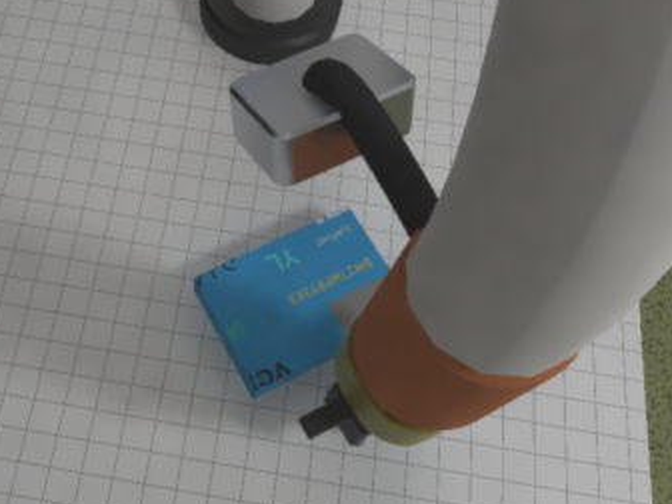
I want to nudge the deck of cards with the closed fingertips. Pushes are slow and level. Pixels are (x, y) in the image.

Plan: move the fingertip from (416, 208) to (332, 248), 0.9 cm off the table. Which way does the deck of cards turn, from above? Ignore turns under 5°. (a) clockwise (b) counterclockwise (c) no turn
b
